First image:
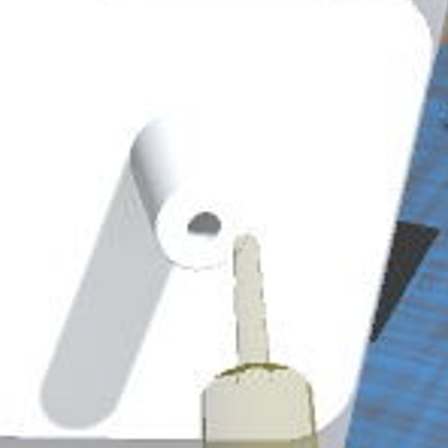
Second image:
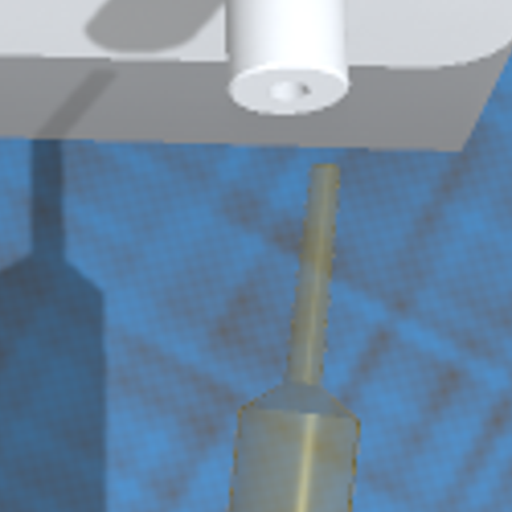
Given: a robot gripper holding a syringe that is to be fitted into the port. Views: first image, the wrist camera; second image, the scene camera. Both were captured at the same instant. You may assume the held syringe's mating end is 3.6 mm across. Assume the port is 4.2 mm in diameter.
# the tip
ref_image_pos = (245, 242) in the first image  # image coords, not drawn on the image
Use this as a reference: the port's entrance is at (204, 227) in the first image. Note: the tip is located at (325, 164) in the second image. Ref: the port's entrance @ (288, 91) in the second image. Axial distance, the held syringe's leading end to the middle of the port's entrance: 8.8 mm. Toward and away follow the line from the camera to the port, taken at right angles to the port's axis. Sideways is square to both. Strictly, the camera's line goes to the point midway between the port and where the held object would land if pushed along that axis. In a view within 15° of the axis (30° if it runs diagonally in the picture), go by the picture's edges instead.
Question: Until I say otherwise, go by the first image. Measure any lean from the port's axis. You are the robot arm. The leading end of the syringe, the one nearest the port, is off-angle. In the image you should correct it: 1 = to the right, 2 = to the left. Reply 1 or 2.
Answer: 2
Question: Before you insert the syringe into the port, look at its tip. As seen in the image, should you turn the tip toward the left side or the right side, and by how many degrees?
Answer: The left side, 13 degrees
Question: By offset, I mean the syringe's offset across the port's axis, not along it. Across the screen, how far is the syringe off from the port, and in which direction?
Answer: 4 mm to the right
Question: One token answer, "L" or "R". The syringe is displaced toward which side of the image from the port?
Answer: R
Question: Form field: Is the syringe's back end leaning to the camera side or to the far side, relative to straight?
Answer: The back end leans 15° to the far side.
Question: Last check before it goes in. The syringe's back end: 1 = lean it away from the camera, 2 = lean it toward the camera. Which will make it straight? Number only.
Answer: 2
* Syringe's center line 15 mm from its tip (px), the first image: (251, 334)
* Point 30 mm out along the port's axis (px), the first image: (251, 339)
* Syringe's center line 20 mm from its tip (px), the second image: (304, 365)
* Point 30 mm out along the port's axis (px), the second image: (298, 371)
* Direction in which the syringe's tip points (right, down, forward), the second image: [0.11, -0.99, 0.04]
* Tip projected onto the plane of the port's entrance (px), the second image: (322, 84)
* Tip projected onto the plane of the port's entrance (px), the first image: (231, 213)
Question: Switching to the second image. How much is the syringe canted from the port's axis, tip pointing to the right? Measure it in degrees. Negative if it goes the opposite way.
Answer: 8
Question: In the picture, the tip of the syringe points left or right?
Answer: right
